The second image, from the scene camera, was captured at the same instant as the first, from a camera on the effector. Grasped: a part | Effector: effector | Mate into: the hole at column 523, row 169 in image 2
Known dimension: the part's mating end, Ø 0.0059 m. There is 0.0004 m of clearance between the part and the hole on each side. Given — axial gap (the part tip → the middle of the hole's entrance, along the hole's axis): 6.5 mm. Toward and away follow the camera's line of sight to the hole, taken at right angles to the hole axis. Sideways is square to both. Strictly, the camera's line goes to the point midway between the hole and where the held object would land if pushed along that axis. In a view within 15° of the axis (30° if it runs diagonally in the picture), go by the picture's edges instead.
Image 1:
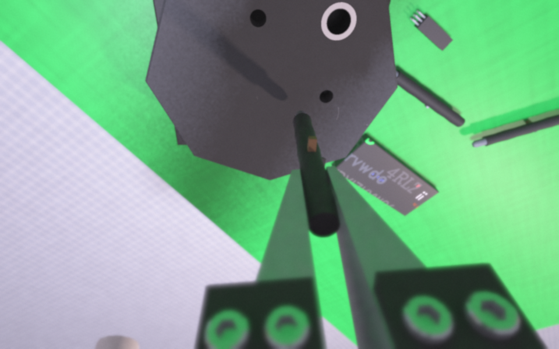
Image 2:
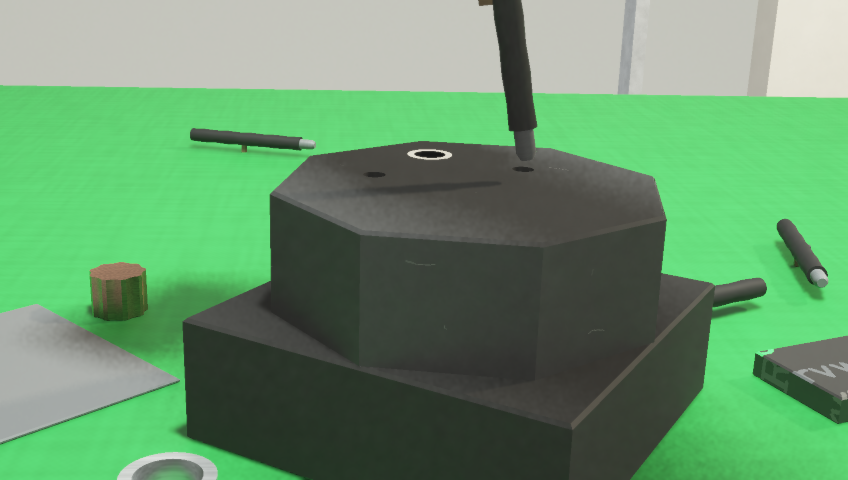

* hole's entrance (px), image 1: (326, 96)
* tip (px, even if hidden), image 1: (300, 115)
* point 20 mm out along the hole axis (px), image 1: (334, 117)
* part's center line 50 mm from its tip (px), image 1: (311, 164)
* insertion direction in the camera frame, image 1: [-0.06, -0.63, 0.78]
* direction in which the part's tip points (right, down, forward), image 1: [0.00, -0.49, 0.87]
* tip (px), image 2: (527, 159)
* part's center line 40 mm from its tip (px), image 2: (509, 22)
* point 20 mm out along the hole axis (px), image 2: (526, 105)
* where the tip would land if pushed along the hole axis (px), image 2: (525, 180)
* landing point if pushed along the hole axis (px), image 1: (299, 108)
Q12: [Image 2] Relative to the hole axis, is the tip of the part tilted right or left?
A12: right
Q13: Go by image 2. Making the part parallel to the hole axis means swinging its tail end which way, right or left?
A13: right
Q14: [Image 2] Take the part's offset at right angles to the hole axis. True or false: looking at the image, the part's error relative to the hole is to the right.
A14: True
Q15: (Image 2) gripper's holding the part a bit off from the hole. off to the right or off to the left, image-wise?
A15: to the right
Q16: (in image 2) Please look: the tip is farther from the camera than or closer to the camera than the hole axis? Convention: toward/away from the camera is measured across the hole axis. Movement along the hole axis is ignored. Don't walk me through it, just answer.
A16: closer
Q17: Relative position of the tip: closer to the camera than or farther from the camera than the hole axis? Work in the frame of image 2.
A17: closer
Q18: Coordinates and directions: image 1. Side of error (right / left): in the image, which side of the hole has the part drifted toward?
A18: Left
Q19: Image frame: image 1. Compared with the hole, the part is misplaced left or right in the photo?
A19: Left
